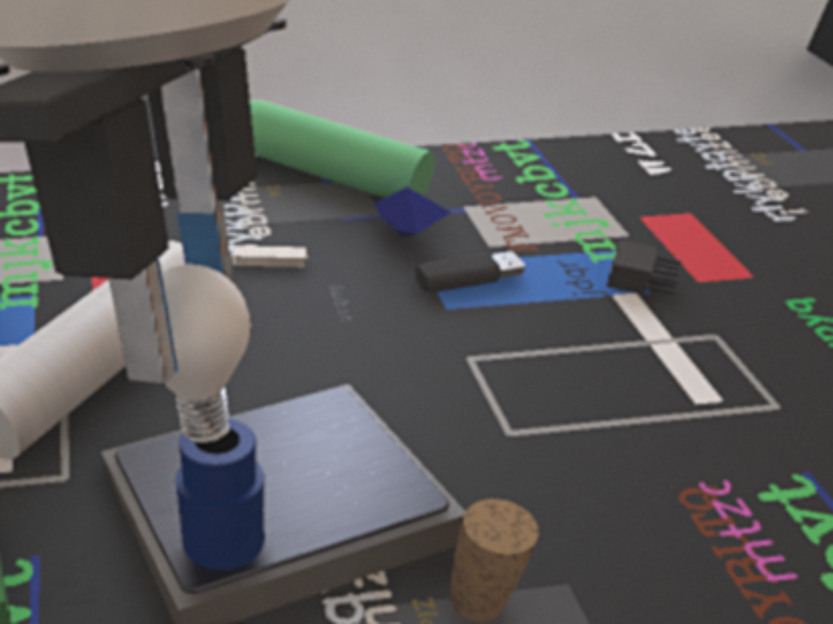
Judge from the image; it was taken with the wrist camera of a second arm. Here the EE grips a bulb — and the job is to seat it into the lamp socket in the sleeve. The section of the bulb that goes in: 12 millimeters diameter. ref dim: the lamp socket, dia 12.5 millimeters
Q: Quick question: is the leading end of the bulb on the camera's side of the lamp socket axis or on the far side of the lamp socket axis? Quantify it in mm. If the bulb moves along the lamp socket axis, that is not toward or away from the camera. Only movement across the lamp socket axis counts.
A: Camera's side, 14.7 mm
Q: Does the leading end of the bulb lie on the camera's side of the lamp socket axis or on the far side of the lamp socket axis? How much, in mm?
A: Camera's side, 14.7 mm
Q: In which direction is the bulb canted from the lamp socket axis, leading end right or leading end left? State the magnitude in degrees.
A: Right, 4°
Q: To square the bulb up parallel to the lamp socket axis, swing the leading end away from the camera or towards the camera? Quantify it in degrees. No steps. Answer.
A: Away, 6°
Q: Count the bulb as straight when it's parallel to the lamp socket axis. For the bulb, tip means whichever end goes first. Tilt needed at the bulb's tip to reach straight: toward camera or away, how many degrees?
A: Away, 6°
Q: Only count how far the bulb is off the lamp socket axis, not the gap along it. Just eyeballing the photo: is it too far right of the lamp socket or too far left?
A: It's too far left.
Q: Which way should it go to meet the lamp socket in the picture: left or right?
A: Right
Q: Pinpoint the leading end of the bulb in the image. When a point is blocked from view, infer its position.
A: (206, 430)
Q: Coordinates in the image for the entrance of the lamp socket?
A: (217, 440)
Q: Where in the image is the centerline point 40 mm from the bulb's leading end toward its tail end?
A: (182, 274)
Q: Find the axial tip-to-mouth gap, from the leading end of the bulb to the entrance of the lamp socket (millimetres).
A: 14.6 mm
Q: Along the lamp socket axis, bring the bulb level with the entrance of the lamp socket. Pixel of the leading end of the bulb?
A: (209, 475)
